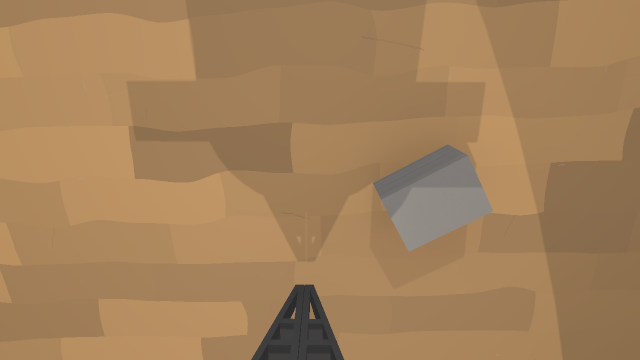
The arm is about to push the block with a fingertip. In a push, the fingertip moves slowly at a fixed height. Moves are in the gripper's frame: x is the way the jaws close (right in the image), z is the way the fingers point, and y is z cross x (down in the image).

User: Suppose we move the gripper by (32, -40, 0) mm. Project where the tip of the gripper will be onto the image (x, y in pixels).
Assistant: (391, 194)

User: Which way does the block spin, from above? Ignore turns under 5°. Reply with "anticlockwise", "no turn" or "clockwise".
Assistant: clockwise
